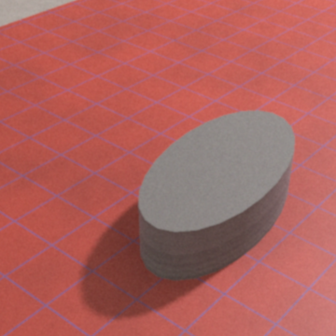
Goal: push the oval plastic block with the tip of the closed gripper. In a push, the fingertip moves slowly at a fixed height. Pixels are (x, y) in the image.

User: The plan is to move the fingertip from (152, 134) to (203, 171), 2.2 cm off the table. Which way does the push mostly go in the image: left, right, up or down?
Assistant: right

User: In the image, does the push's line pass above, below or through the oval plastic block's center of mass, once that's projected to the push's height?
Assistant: Through it

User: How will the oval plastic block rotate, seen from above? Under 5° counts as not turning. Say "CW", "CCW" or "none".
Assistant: none
